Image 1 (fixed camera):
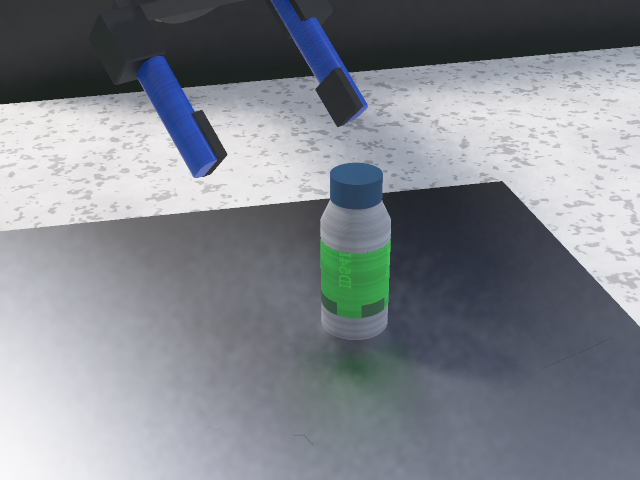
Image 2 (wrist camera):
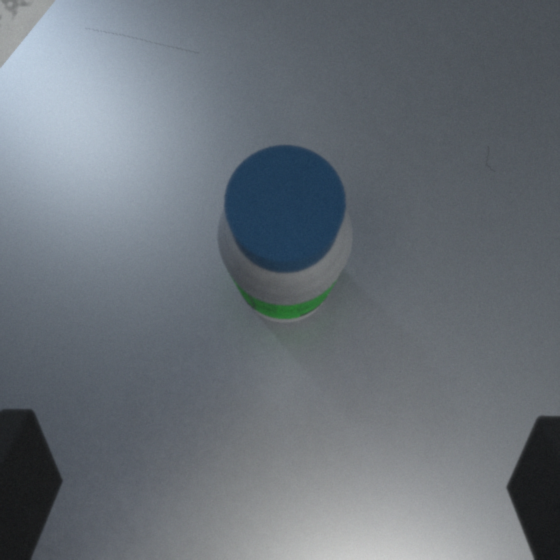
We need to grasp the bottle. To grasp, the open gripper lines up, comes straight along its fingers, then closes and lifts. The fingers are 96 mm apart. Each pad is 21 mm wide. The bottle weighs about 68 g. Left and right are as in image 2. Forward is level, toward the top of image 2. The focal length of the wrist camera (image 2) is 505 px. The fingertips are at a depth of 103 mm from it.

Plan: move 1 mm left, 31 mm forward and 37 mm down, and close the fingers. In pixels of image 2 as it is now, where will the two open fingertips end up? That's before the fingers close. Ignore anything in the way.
(115, 315) and (448, 319)

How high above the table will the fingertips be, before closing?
60 mm

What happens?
It slips out as the fingers close.
